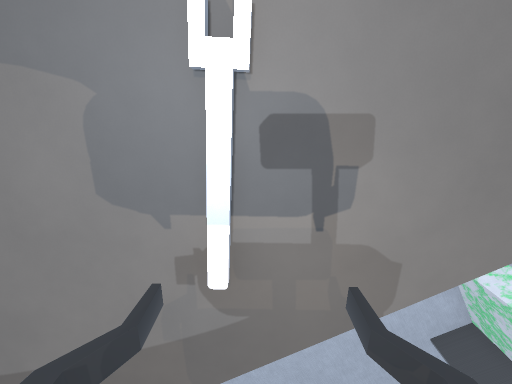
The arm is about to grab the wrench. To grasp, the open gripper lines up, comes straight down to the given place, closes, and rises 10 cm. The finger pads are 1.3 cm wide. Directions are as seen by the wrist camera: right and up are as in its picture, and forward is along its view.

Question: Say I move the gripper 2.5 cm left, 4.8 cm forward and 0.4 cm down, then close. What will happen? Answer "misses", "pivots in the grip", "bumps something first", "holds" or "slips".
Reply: holds

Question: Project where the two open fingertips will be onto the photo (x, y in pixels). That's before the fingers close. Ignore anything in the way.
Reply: (152, 271) and (286, 274)

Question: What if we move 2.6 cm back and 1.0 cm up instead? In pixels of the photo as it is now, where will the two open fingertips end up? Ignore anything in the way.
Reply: (137, 295) and (370, 299)
